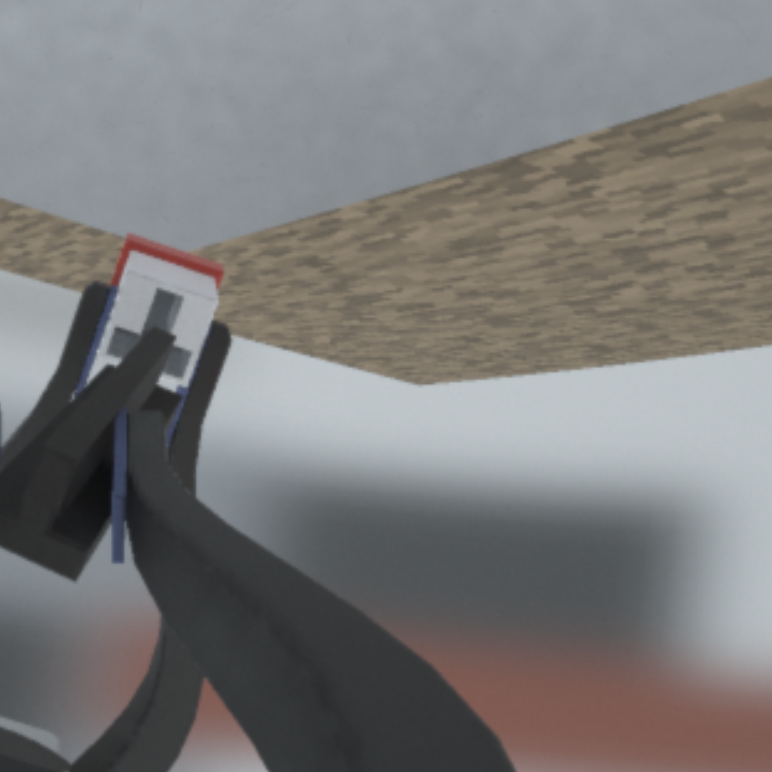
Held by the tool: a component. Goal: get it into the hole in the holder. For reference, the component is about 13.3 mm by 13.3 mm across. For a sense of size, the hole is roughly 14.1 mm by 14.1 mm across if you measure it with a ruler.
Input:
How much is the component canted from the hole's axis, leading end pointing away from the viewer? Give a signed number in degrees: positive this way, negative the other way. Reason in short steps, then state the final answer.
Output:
Leading end at (150, 367)
50 mm back along its center line: (71, 466)
If it were straight, that would be at (142, 491)
The difference has a component of 18.0 px toward the viewer
At about 7.84 px/mm, that's 18.0 / 7.84 = 2.3 mm
Its rear end leans asin(2.3 / 50) = 3° that way, so its leading end points away from the viewer
=> +3
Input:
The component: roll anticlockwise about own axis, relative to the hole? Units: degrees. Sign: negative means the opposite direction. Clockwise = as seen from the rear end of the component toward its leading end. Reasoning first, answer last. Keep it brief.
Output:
Across its leading end, its midline runs from (116, 352) to (185, 382)
Matched to the hole, that would run from (116, 353) to (186, 380)
So it's rolled about 2° clockwise
=> -2
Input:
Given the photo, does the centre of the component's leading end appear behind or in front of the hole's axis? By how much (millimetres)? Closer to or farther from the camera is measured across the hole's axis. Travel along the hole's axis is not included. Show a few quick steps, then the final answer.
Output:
Leading end at (150, 367), hole at (157, 329)
Gap along the axis ≈ 12.0 mm
Pushed straight in, it lands at (152, 346)
Its miss has a component of 17.3 px away from the viewer
Scale that way ≈ 5.61 px/mm
Offset = 17.3 / 5.61 = 3.1 mm
=> behind, 3.1 mm
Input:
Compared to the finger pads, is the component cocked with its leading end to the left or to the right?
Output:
right
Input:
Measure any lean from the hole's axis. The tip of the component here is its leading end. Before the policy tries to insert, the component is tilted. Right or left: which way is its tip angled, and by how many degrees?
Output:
Right, 10 degrees
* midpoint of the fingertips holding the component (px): (58, 432)
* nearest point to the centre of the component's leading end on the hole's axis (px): (156, 349)
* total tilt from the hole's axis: 10°
